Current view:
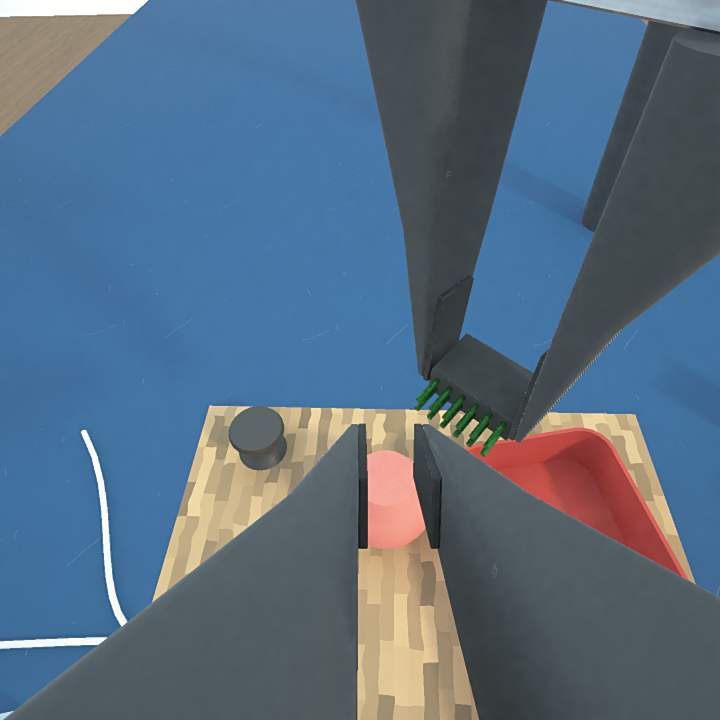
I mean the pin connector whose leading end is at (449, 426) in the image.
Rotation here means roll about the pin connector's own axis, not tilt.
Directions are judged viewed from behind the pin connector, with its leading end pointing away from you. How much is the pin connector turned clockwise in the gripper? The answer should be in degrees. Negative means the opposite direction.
-4

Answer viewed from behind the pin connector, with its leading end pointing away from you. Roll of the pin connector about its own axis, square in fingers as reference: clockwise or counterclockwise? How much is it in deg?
counterclockwise, 4°
